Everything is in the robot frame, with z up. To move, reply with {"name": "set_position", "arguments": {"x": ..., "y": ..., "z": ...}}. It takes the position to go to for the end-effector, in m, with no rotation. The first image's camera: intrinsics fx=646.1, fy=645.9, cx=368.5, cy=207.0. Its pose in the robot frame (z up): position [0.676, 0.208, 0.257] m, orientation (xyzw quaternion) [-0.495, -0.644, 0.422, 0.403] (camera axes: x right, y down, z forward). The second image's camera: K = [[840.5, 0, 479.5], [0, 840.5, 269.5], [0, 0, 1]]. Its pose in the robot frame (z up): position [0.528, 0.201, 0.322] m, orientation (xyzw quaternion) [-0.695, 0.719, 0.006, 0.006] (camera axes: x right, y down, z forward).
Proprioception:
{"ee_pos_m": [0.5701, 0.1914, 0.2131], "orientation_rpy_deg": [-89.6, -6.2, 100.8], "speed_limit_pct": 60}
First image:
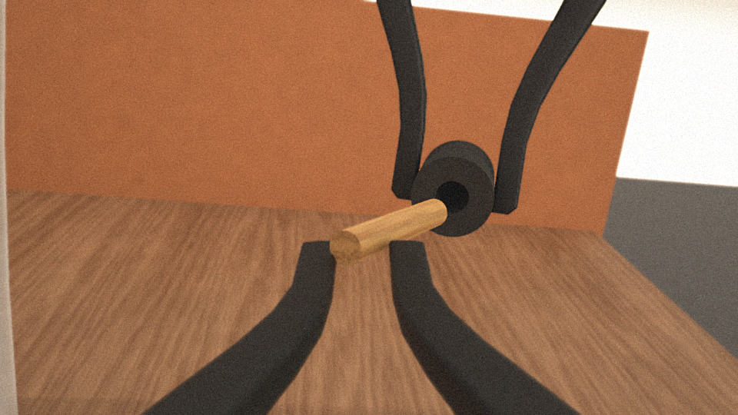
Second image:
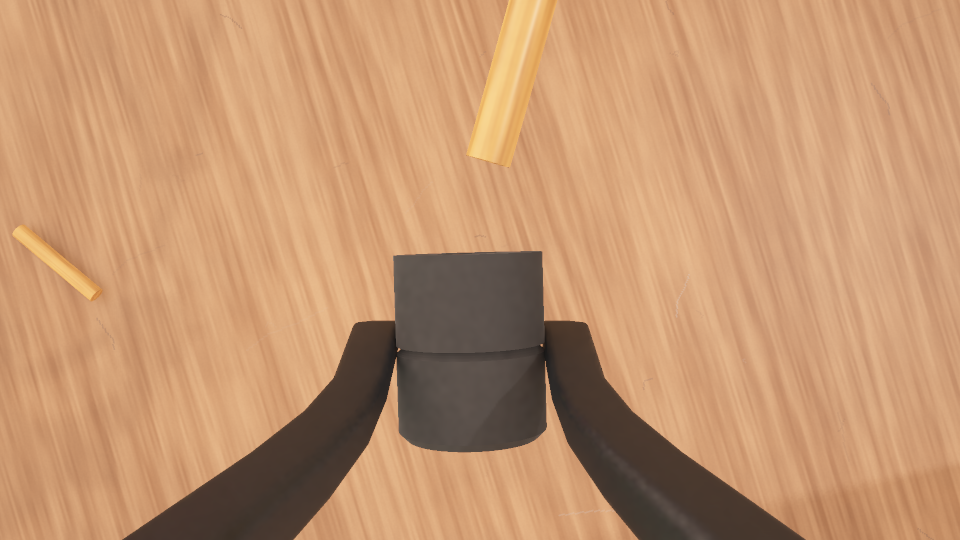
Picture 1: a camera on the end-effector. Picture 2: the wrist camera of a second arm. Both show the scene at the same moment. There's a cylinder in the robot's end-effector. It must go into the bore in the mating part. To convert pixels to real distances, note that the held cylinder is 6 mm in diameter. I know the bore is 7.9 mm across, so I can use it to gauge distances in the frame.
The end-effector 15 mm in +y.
{"name": "set_position", "arguments": {"x": 0.5701, "y": 0.2064, "z": 0.2131}}
